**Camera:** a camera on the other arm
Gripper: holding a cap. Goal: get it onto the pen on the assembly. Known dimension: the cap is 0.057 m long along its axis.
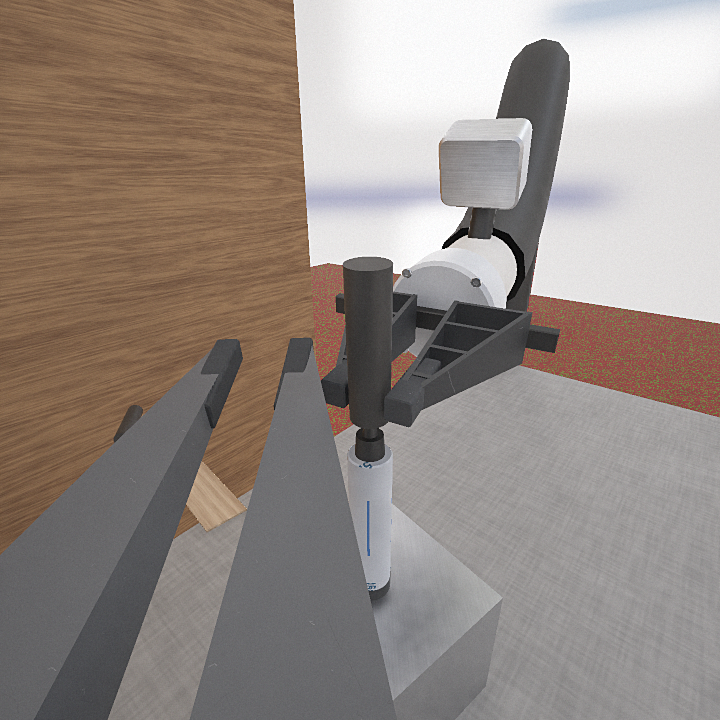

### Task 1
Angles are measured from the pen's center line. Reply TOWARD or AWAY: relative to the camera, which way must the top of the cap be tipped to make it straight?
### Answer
AWAY
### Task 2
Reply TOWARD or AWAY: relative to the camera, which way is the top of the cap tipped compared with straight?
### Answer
TOWARD
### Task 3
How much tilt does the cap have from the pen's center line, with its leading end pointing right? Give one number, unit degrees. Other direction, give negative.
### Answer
0
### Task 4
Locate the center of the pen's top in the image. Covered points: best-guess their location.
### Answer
(369, 421)
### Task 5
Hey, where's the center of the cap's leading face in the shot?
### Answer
(370, 416)
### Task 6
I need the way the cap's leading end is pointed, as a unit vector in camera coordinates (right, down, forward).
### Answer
[0.02, 0.86, 0.51]
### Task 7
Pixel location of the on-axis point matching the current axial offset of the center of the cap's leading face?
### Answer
(369, 416)
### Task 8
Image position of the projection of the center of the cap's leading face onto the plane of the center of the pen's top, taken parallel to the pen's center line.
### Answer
(370, 421)
